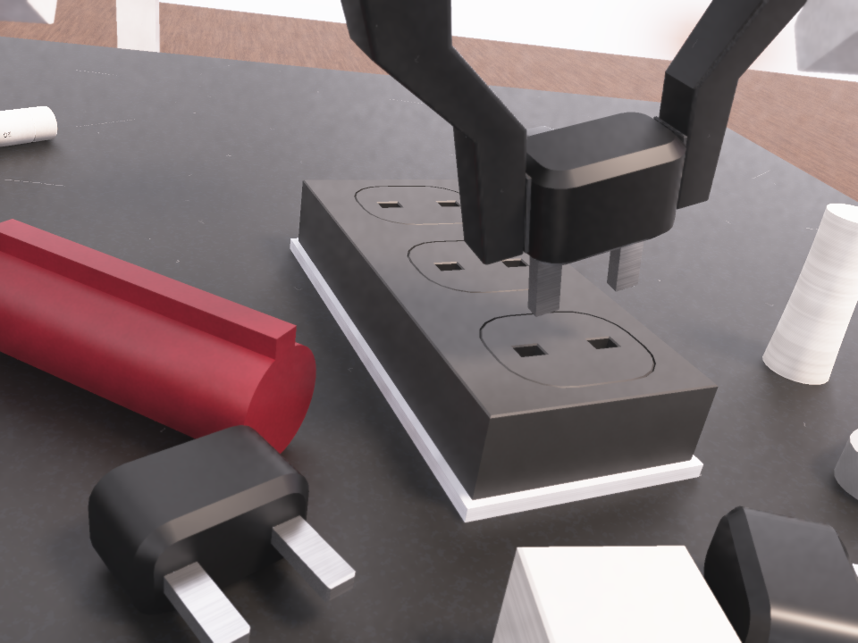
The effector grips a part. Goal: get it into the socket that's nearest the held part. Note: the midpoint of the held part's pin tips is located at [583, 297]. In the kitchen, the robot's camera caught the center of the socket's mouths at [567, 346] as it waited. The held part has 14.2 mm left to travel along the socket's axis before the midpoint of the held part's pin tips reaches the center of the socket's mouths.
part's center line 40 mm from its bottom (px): [596, 149]
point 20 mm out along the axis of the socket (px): [585, 274]
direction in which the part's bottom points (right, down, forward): [0.05, 0.77, 0.64]
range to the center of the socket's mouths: 21.3 cm
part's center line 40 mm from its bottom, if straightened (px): [624, 137]
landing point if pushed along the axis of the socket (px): [570, 347]

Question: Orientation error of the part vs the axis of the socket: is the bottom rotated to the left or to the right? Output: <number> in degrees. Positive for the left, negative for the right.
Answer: -7

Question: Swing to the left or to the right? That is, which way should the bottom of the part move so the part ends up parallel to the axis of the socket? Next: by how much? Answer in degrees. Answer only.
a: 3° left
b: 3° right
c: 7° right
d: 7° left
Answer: d

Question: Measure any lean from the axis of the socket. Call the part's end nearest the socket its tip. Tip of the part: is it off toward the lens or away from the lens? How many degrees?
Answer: Away from the lens, 14°

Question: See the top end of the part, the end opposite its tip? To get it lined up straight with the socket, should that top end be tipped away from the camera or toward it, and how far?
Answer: Away from the camera, 14 degrees.
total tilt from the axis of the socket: 16°
